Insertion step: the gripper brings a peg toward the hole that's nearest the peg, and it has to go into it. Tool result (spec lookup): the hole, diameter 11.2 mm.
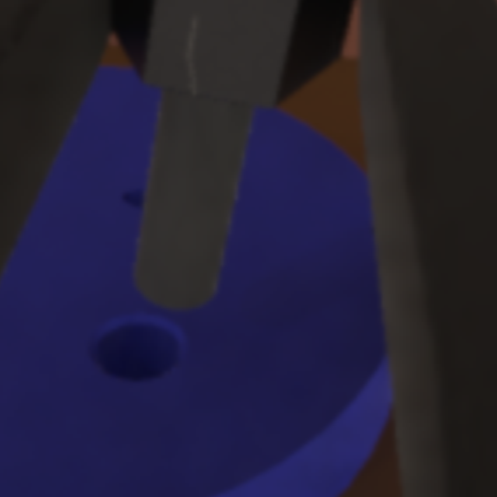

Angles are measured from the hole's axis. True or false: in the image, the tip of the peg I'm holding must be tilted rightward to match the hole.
True
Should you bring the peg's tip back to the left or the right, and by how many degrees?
The right, 8.4°
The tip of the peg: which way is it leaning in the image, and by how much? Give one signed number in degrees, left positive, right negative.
8.4°
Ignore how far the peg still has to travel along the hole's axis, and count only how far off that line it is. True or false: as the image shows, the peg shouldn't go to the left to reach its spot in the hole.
False
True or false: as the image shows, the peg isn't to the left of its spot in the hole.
True
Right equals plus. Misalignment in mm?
5 mm
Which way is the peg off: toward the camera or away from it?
Toward the camera, 5 mm.
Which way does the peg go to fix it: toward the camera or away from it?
Away from the camera, 5 mm.
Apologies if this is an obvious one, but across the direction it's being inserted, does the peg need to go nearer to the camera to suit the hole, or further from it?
further
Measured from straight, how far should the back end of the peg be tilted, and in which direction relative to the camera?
6.3°, away from the camera
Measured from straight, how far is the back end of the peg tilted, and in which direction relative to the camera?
6.3°, toward the camera
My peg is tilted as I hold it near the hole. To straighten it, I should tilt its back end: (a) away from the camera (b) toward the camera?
a
